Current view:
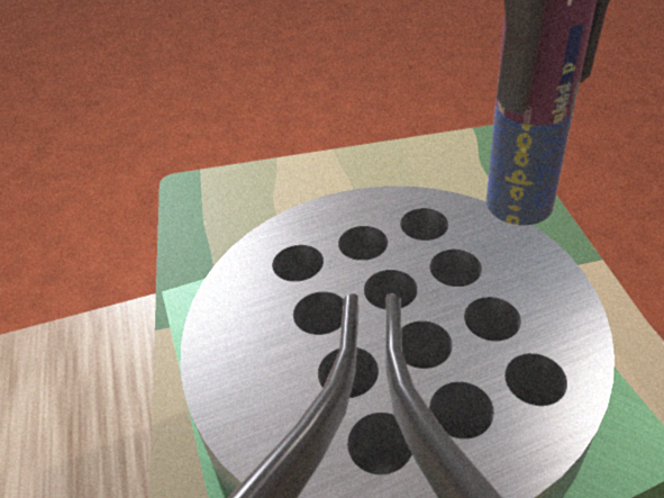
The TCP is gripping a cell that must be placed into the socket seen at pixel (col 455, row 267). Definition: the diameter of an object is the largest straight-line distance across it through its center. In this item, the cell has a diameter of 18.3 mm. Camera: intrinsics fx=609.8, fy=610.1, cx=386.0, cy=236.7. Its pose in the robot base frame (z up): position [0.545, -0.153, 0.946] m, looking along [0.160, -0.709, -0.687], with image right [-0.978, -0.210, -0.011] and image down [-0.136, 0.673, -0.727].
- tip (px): [519, 203]
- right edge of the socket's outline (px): [481, 271]
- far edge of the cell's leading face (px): [521, 182]
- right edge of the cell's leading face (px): [553, 206]
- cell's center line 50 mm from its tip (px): [545, 30]
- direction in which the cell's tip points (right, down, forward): [0.04, 0.71, 0.71]
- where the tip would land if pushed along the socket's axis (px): [493, 344]
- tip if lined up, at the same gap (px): [469, 128]

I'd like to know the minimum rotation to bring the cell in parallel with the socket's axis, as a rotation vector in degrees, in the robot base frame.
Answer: [2, -1, 0]

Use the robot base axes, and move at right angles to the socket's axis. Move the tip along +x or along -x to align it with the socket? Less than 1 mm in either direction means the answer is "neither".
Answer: +x

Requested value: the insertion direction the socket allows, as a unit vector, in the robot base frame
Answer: [0.00, 0.00, -1.00]

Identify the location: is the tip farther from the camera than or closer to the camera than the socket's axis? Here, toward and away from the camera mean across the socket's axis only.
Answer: closer

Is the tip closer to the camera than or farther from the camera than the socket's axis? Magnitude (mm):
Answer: closer, 34.3 mm

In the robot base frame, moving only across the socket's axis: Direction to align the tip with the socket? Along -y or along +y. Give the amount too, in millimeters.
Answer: -y, 34.2 mm

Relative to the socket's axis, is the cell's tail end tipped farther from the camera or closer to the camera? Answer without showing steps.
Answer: closer

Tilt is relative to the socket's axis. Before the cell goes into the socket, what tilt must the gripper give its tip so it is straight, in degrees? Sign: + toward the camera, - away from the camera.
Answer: +2°

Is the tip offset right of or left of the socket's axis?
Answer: right

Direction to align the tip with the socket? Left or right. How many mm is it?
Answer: left, 17.4 mm
